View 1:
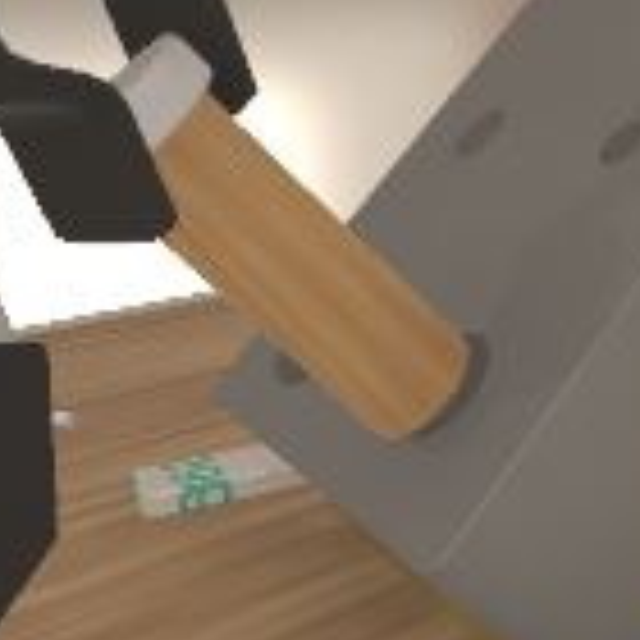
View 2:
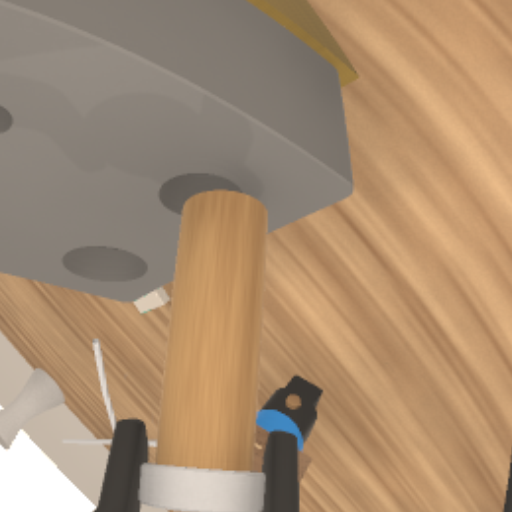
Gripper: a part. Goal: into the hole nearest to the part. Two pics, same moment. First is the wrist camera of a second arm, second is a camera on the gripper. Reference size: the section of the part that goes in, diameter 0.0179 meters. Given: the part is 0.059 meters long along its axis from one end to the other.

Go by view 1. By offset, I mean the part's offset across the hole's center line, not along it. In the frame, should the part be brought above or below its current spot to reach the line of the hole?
Above

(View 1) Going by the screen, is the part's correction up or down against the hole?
The correction is up on the screen.

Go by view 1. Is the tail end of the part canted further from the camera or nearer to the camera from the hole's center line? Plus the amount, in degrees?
2 degrees further

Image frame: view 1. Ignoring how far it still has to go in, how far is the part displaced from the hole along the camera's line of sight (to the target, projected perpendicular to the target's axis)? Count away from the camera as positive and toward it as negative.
-5.5 mm

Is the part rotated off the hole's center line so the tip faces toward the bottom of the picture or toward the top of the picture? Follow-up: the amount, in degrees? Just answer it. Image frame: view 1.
1 degree down

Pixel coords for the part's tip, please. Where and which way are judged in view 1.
(420, 386)

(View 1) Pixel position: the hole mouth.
(441, 384)

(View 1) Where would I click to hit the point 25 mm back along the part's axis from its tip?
(297, 272)

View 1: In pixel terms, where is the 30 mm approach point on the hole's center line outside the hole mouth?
(298, 257)

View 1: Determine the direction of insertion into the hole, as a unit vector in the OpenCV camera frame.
[0.66, 0.66, 0.37]

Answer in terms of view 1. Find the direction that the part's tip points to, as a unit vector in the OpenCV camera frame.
[0.65, 0.68, 0.34]

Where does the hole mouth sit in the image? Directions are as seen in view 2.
(200, 197)

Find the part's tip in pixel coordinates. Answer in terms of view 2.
(225, 213)

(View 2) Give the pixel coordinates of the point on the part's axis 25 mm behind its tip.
(215, 326)

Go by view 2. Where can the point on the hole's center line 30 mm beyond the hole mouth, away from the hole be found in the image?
(192, 326)

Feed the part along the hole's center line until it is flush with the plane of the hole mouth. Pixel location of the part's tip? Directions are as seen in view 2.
(226, 192)

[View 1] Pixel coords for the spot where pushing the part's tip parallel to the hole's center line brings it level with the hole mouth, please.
(445, 408)
